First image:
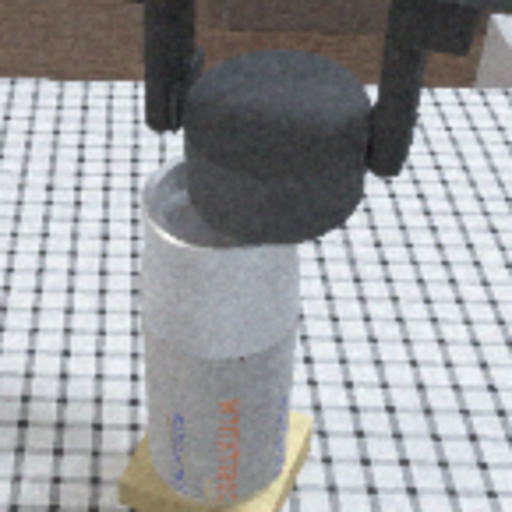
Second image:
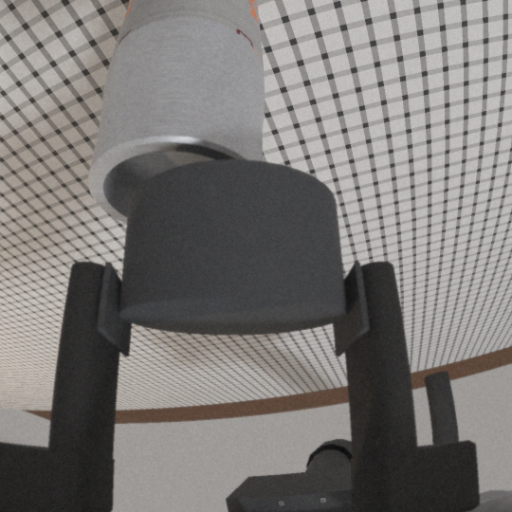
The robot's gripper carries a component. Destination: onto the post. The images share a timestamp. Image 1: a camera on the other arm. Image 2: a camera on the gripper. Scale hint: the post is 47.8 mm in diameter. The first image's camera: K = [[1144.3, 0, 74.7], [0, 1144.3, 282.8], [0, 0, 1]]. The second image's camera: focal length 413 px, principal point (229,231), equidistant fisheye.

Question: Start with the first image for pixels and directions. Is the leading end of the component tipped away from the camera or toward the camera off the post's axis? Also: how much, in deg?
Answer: Away, 5.5°
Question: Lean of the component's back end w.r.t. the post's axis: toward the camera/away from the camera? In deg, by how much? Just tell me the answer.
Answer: Toward, 5.5°
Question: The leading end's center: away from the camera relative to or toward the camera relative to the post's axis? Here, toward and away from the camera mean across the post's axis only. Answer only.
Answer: Toward
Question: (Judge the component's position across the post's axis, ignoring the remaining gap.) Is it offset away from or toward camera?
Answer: Toward
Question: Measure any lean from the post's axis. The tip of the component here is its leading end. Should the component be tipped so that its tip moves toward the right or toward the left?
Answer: Its tip should move toward the left.
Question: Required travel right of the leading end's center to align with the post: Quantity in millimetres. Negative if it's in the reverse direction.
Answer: -15.7
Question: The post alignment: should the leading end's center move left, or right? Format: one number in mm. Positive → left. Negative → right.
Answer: +15.7
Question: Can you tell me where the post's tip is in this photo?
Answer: (220,194)
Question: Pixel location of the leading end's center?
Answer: (274,179)
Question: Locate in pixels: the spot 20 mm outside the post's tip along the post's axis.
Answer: (221,142)
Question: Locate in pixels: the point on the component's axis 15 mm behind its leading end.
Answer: (275,142)
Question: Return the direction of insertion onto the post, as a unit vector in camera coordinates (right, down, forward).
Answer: [0.08, 0.69, 0.72]
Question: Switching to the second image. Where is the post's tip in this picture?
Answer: (175,196)
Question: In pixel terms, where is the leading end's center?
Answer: (232,212)
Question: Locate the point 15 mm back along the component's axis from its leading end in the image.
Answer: (232,270)
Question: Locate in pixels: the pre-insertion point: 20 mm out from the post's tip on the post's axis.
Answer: (170,265)
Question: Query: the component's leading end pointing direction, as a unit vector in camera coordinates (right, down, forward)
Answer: [0.00, -0.93, 0.37]
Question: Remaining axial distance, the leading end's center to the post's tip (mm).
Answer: 7.2 mm
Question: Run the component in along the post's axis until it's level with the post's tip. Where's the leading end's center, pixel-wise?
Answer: (232,188)
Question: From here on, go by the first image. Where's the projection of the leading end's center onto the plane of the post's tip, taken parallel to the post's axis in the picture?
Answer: (273,197)
